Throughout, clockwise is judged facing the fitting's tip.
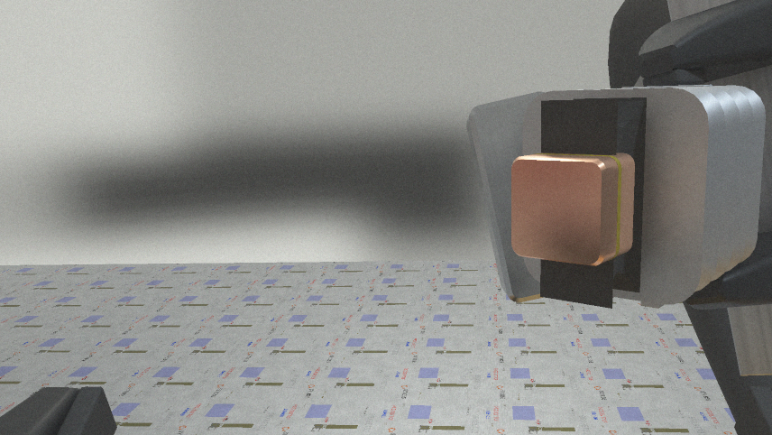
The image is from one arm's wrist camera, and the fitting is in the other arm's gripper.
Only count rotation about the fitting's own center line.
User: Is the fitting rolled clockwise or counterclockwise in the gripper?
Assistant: clockwise
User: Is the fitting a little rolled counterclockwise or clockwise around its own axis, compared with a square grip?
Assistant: clockwise
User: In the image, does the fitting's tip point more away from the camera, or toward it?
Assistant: toward
